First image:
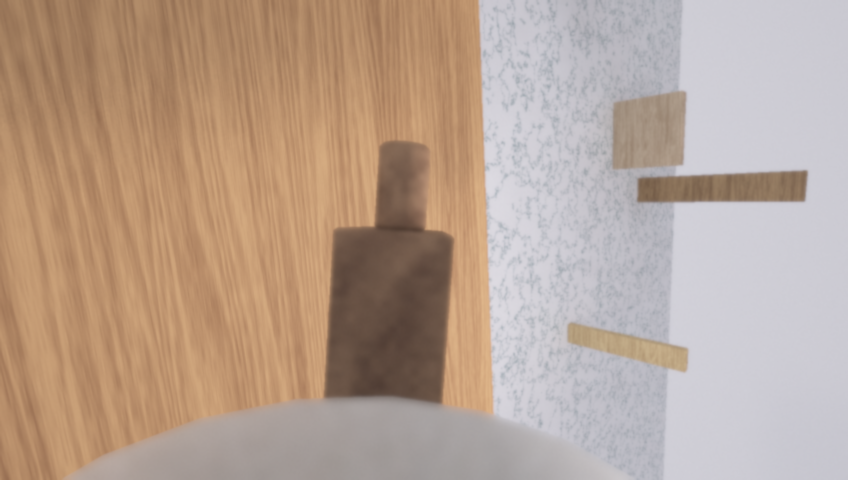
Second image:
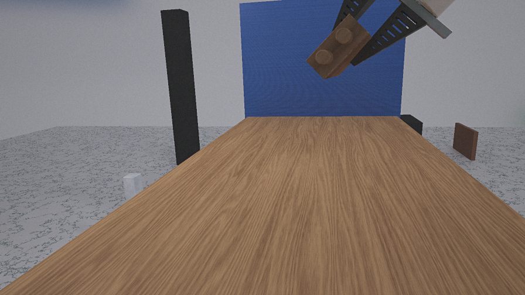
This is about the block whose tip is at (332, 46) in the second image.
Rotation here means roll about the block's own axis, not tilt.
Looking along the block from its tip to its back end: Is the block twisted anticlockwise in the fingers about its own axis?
No
